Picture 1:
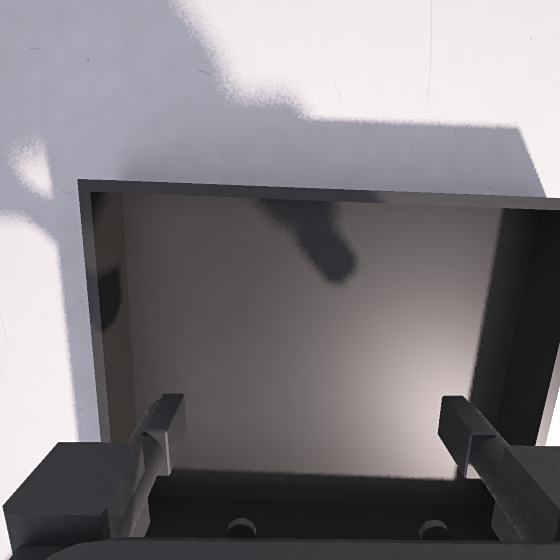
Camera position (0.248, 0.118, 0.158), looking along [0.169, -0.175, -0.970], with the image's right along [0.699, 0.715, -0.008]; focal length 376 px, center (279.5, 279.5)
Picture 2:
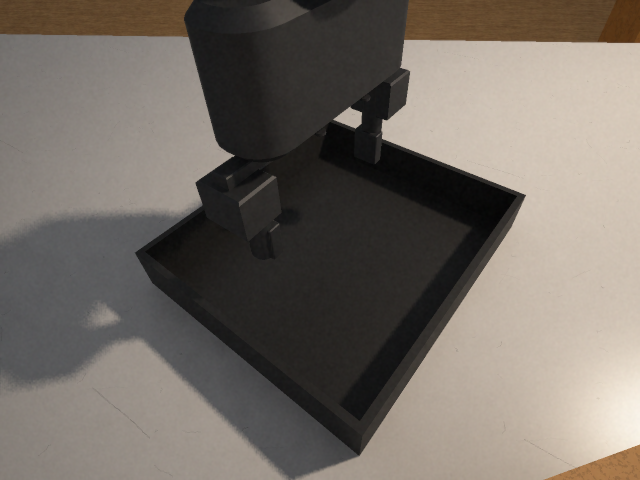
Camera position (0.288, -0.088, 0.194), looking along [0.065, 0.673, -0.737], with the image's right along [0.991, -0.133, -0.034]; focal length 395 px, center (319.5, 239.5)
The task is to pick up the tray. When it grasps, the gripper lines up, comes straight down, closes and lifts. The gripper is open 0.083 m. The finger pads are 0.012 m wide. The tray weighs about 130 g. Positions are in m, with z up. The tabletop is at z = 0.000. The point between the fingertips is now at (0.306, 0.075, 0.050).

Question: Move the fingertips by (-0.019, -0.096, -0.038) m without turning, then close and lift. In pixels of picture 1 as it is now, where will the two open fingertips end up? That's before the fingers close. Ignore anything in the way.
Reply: (36, 466) and (215, 468)

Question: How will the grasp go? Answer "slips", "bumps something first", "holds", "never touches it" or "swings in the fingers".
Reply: holds

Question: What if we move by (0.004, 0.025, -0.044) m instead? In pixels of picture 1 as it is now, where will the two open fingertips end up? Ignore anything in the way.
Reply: (256, 324) and (449, 325)

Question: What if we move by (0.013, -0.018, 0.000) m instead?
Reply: (177, 469) and (419, 471)

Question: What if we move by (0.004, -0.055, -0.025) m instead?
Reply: (120, 464) and (317, 466)
